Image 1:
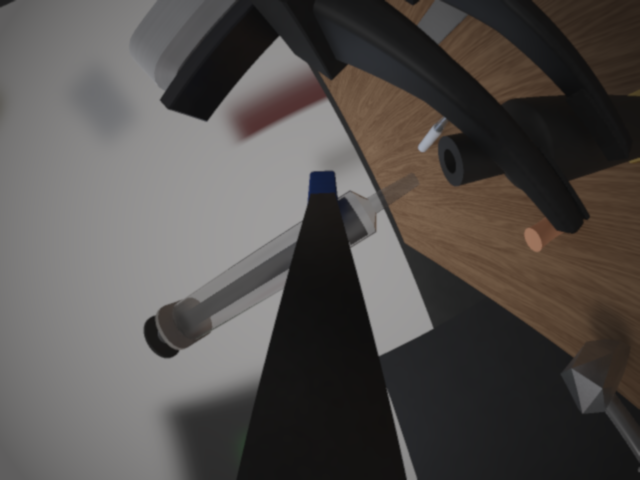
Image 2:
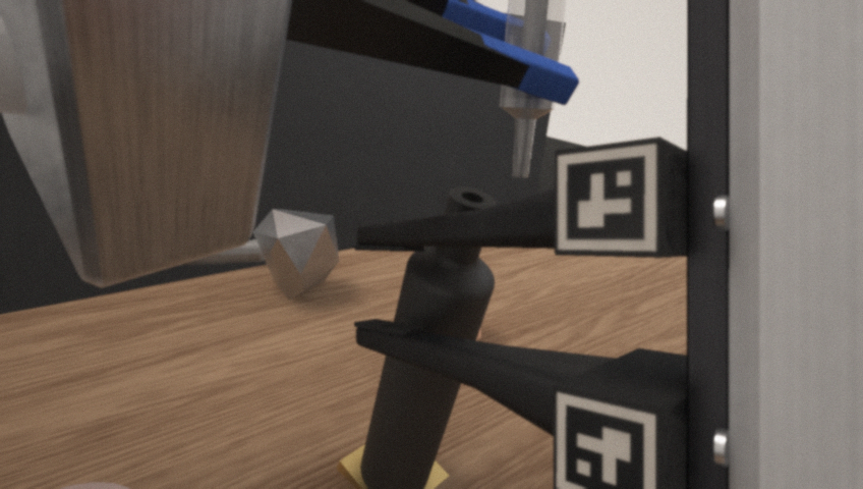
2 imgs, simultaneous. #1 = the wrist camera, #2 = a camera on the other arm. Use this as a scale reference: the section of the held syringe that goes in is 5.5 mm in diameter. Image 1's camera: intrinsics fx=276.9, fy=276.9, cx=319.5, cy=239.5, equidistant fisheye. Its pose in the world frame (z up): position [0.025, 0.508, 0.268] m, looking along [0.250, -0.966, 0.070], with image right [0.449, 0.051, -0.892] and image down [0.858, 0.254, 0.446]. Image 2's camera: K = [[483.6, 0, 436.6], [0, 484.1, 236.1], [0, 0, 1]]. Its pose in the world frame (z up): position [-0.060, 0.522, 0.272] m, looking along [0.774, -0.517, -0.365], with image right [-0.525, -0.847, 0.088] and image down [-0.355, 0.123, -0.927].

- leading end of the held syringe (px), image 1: [415, 178]
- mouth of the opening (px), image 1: [449, 161]
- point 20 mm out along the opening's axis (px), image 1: [372, 181]
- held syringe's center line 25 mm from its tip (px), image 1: [346, 221]
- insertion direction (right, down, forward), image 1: [0.96, -0.27, -0.07]
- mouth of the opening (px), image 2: [472, 197]
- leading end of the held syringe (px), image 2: [520, 176]
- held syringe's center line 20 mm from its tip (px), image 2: [527, 104]
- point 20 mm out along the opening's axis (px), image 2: [493, 124]
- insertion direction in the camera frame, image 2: [-0.22, 0.85, 0.47]
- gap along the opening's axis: 3.4 mm
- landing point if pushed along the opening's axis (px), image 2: [516, 187]
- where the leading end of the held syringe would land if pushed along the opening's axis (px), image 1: [425, 176]
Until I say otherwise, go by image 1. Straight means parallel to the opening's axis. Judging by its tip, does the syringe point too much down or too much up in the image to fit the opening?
up
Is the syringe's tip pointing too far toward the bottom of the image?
No
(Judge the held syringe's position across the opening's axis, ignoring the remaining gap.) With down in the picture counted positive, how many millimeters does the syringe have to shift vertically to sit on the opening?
-2.3 mm
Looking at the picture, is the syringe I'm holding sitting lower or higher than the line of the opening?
lower
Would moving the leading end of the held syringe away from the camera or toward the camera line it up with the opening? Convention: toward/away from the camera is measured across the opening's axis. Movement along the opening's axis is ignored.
toward
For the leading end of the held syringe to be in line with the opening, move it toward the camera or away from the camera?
toward
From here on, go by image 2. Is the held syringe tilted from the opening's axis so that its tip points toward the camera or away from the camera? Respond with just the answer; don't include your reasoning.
toward
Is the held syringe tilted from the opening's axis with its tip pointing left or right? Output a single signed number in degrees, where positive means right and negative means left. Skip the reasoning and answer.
12
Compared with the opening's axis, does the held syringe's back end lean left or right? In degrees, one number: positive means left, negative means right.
12
